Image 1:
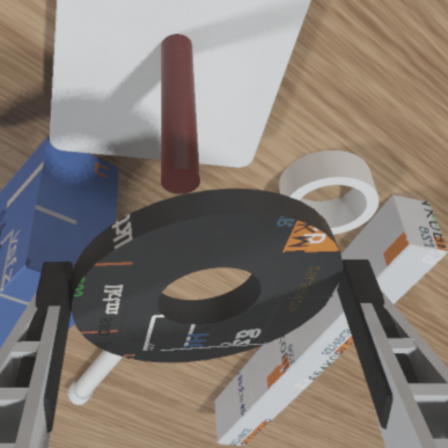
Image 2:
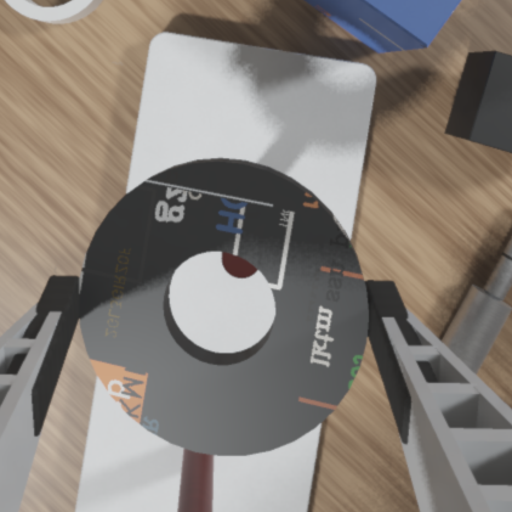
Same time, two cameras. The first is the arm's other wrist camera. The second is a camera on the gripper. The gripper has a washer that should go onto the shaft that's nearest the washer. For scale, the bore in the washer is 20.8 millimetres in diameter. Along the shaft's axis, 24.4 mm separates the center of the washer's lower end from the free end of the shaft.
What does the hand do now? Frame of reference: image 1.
Swing the washer's rear end 7 deg to the left, pivoting on its leading end. Shift the washer 4.3 mm to the left. Then slide it straight on.
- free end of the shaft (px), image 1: (180, 181)
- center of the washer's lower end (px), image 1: (204, 272)
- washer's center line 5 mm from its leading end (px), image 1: (209, 294)
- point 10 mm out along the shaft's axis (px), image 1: (181, 217)
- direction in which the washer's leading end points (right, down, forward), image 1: [-0.14, -0.66, 0.74]
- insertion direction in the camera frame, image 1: [-0.01, -0.66, 0.75]
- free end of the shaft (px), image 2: (241, 258)
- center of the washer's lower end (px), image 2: (222, 298)
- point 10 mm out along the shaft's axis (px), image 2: (242, 271)
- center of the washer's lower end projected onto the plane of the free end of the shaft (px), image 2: (222, 262)
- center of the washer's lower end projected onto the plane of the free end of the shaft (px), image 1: (199, 178)

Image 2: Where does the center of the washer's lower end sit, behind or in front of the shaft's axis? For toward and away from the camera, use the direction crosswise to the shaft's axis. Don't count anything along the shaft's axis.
behind
